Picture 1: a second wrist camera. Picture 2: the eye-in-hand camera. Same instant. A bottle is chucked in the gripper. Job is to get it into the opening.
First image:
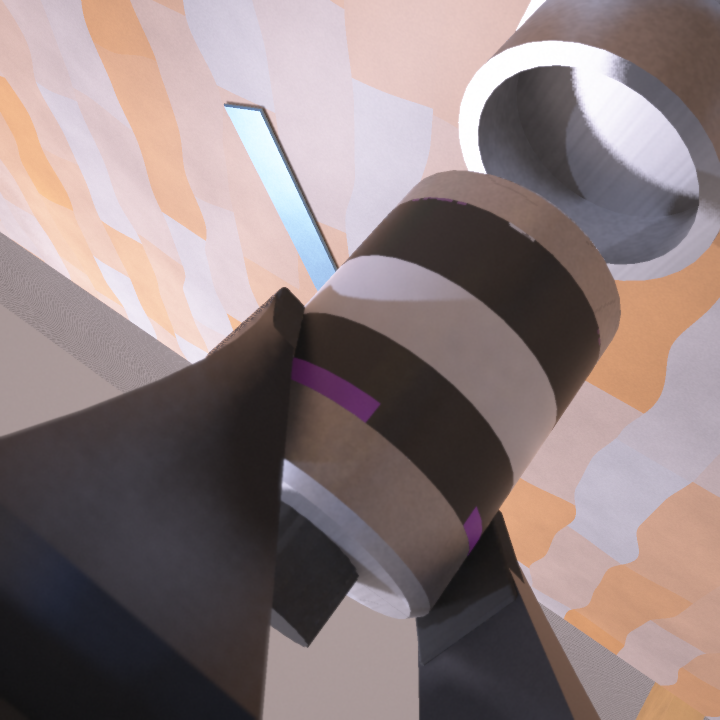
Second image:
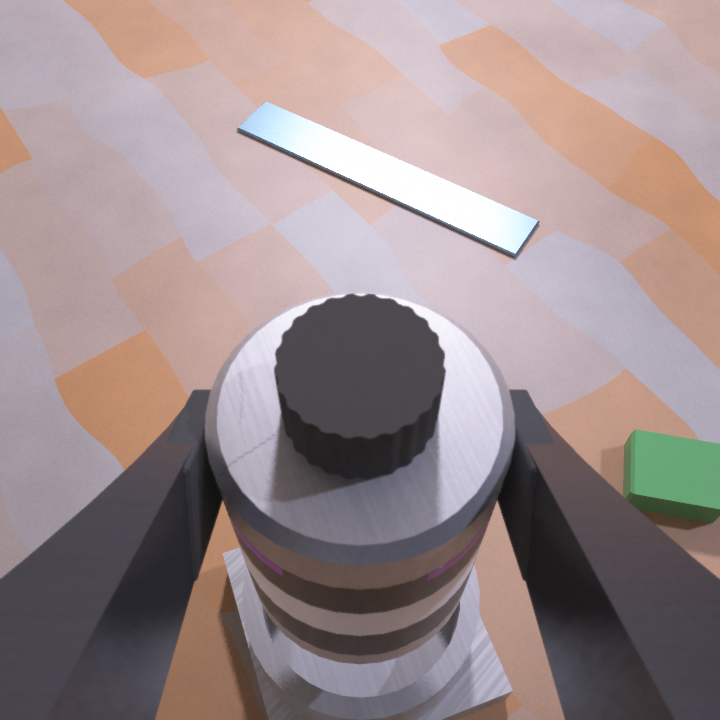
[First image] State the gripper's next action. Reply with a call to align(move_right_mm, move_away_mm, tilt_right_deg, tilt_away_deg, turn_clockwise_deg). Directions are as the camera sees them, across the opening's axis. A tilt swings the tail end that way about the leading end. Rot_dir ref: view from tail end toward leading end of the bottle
align(-0.3, 0.1, 0, 0, 0)

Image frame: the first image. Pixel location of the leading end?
(509, 265)

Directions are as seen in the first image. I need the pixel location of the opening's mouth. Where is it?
(580, 173)

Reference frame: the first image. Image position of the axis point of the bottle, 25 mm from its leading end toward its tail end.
(432, 363)

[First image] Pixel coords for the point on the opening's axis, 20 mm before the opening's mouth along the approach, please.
(527, 240)

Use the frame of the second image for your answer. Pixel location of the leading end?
(360, 553)

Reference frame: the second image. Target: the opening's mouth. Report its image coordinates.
(361, 591)

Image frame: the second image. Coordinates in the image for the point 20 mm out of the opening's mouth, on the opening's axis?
(361, 563)

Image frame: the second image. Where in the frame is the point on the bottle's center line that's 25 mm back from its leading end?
(360, 506)

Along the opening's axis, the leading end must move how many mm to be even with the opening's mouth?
27 mm

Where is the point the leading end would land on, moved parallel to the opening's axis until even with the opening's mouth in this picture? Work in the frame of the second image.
(360, 592)

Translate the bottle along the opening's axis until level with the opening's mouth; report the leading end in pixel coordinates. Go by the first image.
(581, 173)

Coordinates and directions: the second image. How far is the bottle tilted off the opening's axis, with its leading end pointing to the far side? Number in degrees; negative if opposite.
0
